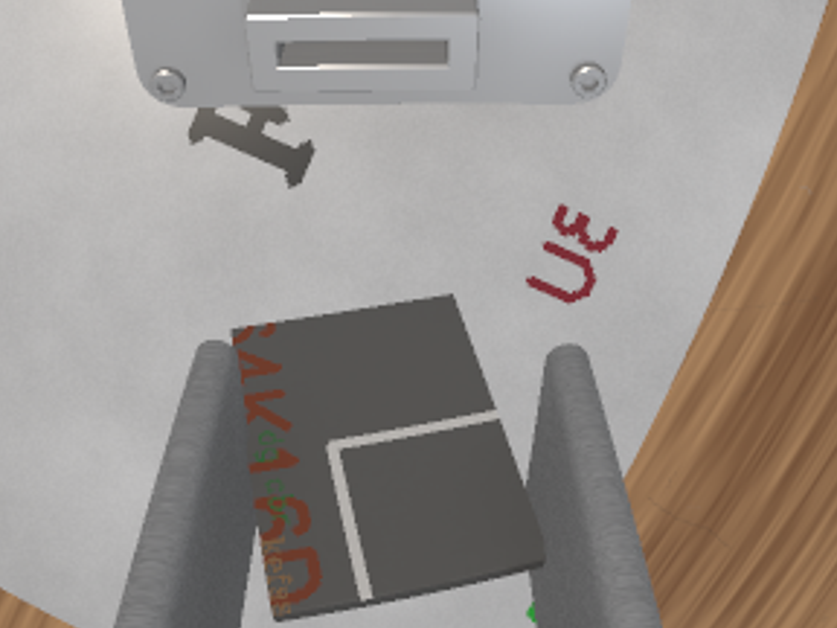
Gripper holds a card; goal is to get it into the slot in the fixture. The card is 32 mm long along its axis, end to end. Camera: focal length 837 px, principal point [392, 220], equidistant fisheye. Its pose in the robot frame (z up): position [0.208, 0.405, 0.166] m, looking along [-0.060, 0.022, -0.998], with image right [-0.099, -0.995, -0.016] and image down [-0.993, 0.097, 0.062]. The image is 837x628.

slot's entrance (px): [362, 54]
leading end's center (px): [343, 316]
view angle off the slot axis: 31 degrees
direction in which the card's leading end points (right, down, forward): [-0.22, -0.66, 0.72]
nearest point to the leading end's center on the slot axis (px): [344, 312]
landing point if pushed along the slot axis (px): [361, 58]
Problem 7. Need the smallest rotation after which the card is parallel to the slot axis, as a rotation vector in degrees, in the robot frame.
[-10, 2, -8]
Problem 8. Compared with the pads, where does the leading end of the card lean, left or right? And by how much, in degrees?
left, 13 degrees
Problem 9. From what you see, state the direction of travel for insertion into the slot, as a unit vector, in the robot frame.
[0.62, -0.06, -0.78]
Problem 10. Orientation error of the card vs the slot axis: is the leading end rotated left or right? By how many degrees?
left, 13 degrees
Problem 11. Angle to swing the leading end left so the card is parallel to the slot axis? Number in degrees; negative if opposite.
-13
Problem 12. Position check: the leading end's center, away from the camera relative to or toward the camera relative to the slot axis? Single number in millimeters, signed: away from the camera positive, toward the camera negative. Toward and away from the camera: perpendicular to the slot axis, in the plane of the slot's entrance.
0.8
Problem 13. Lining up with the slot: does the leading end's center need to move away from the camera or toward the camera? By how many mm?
toward, 0.8 mm
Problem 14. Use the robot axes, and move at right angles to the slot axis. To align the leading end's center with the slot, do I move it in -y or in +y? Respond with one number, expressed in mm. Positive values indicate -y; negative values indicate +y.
0.2
